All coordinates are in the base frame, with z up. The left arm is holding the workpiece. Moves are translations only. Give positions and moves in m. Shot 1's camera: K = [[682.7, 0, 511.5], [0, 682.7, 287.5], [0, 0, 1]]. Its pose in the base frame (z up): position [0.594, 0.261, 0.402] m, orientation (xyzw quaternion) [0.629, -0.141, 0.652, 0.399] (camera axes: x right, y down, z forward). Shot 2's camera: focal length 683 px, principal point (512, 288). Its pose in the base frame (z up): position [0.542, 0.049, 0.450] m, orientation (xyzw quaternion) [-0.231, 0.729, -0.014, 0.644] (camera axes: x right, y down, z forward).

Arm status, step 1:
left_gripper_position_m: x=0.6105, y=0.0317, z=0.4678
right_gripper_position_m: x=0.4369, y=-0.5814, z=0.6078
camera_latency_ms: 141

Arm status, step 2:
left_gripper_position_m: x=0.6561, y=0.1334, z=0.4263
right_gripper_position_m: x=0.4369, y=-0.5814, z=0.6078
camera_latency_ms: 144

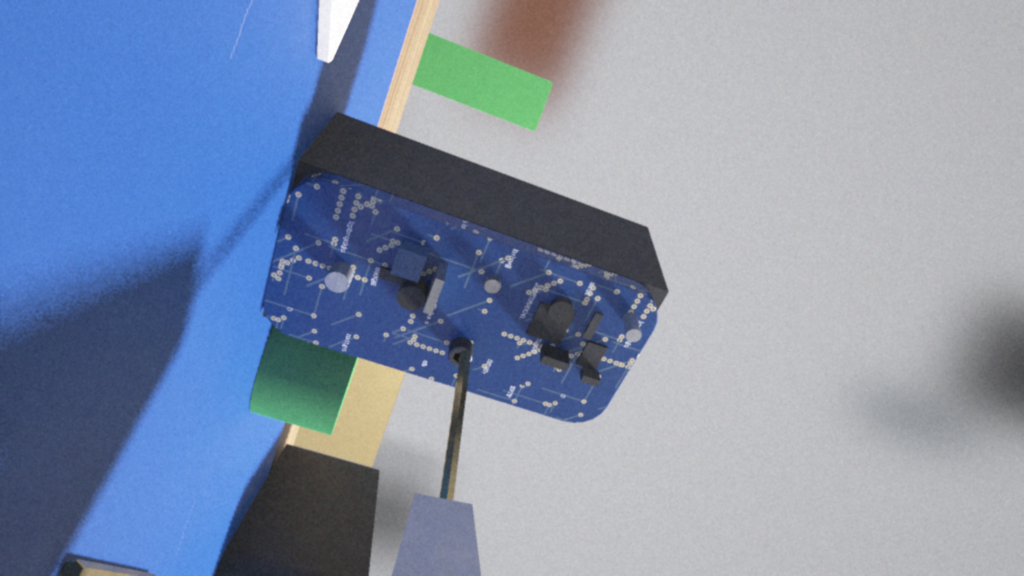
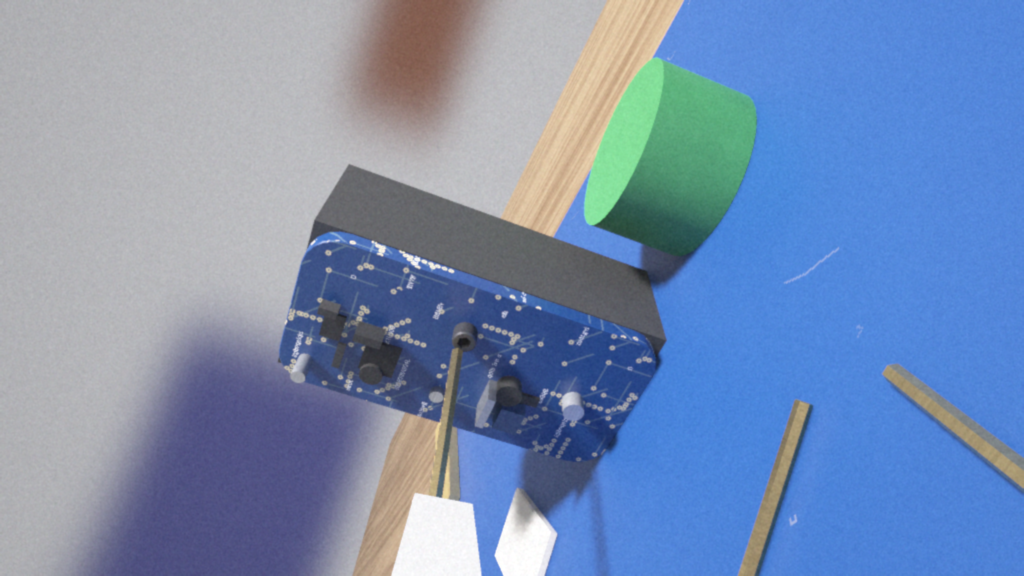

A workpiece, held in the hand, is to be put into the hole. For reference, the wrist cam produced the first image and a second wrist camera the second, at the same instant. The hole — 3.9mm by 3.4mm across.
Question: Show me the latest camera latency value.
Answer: 144 ms
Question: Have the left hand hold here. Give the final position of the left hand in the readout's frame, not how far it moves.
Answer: x=0.6561, y=0.1334, z=0.4263
